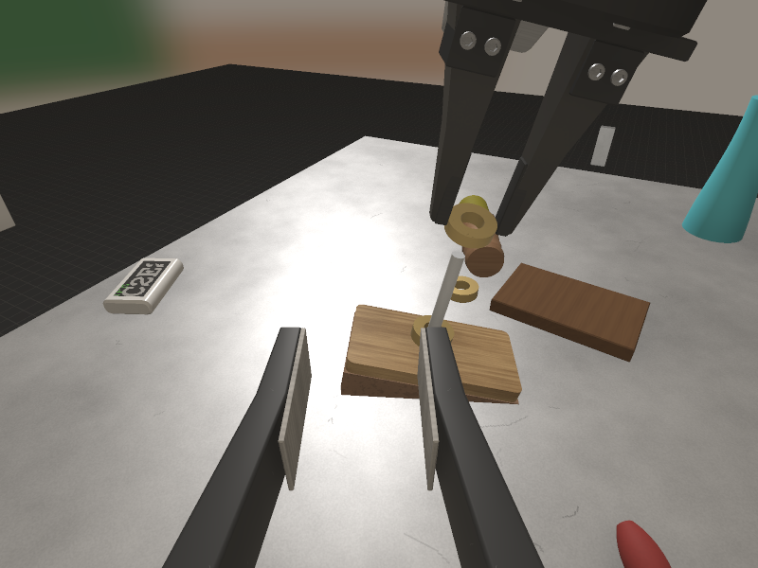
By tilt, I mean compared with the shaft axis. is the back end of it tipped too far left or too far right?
right
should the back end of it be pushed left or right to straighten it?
left
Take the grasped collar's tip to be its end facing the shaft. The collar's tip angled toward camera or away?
away
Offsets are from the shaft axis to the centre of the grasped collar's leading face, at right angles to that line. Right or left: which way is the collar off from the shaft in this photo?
It's off to the right.
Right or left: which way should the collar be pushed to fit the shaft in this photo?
It should be pushed to the left.
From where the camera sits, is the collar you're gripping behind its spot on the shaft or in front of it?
In front
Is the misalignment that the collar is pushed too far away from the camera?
No
